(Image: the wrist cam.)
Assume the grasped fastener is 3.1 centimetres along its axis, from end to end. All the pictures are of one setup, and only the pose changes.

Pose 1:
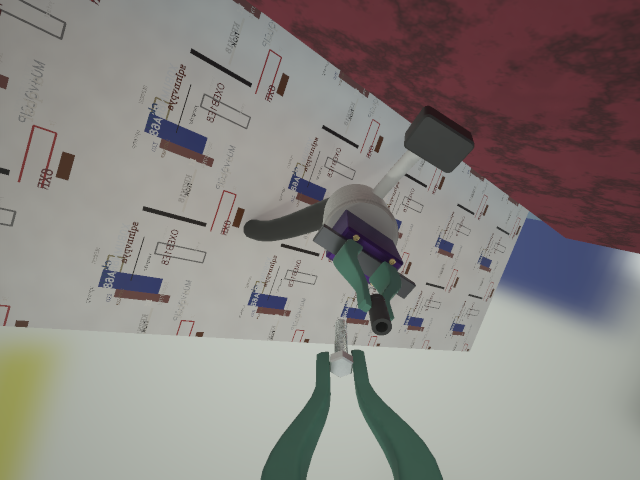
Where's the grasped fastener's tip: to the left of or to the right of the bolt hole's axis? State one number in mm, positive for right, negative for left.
-20.2
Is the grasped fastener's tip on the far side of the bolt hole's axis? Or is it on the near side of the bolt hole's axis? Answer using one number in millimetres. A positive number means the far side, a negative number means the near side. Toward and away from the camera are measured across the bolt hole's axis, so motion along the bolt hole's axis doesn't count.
-6.8
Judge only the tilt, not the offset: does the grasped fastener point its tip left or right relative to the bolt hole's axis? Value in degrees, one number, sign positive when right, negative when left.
1
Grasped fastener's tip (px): (341, 323)

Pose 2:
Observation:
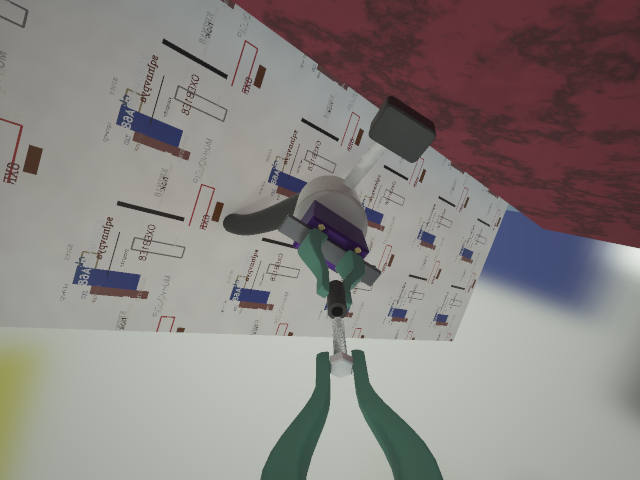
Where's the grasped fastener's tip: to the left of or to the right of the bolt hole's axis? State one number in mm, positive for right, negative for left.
-0.1
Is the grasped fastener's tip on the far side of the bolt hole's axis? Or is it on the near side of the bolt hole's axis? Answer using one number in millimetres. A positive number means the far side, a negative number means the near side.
-0.1
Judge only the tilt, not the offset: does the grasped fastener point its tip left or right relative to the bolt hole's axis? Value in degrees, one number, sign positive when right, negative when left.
0
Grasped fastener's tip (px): (337, 321)

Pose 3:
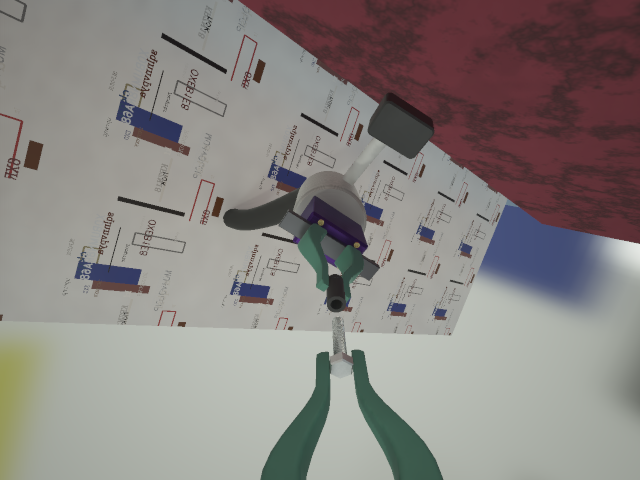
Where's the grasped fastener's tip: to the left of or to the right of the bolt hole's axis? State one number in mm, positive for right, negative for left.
0.0
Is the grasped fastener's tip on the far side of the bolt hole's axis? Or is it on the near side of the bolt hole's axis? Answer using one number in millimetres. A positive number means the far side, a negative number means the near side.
0.0
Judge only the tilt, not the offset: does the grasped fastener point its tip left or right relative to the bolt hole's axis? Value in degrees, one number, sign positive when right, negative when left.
0
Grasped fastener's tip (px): (337, 320)

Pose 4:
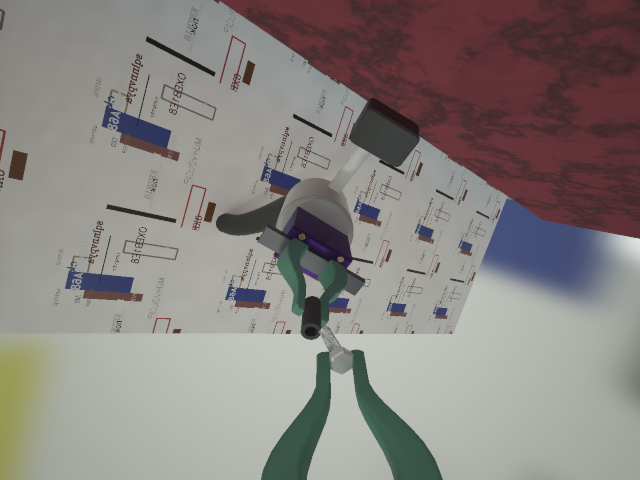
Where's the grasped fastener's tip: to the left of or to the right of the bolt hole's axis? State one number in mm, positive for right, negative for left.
7.1
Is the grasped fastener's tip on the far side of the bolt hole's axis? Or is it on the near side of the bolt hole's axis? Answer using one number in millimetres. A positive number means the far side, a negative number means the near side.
-1.2
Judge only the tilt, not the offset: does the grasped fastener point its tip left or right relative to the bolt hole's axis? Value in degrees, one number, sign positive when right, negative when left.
-12
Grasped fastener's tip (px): (325, 331)

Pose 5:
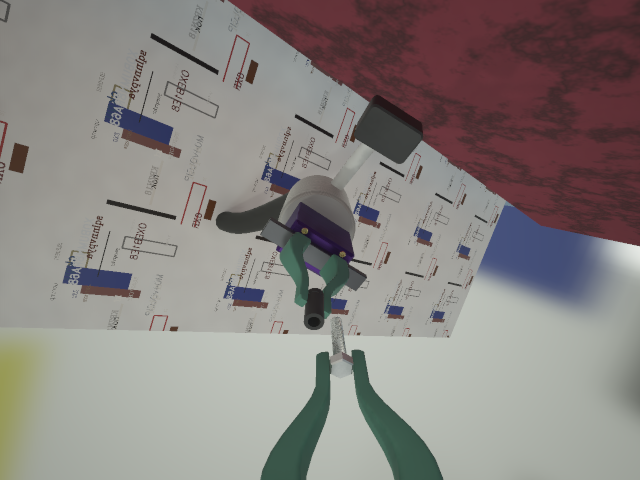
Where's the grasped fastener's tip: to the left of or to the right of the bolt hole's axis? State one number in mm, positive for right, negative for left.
11.1
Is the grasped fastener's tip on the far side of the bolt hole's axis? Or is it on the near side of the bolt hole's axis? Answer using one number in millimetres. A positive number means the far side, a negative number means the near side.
-2.3
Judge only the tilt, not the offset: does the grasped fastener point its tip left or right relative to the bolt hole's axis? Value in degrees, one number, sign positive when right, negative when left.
-2
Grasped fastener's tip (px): (336, 321)

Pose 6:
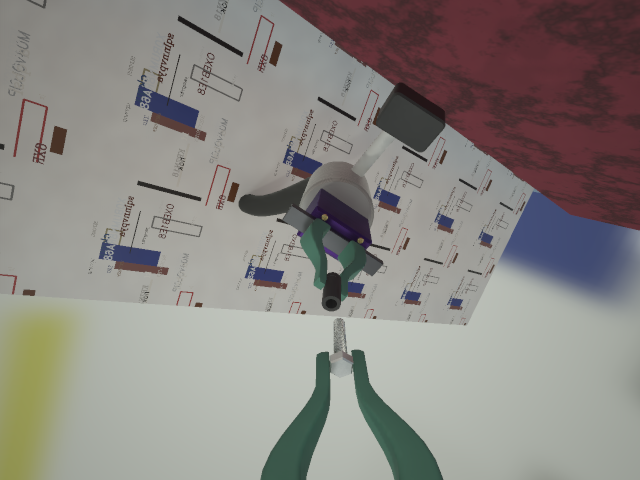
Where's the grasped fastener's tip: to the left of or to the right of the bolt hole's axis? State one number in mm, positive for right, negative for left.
4.5
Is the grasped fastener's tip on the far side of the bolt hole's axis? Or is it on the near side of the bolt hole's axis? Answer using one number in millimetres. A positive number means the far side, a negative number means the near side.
-0.6
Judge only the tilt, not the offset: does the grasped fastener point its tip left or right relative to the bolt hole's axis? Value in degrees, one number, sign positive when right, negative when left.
-3
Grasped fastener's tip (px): (338, 322)
